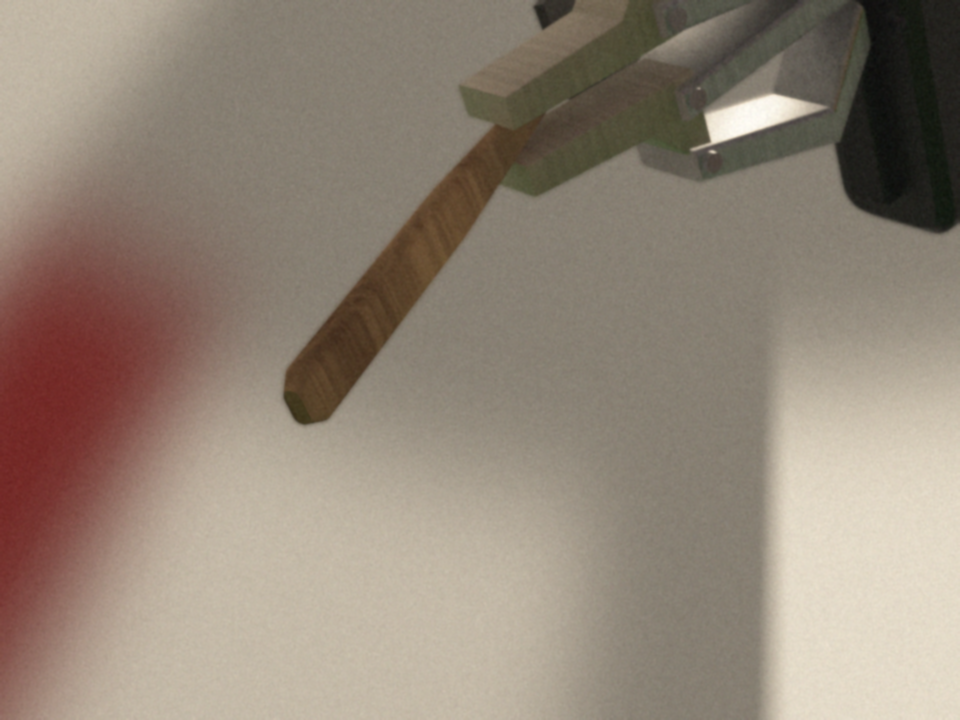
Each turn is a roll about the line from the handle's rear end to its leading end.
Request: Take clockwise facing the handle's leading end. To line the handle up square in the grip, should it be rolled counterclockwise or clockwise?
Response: Clockwise

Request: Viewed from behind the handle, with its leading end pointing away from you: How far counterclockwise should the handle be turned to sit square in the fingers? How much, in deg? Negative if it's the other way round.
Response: +5
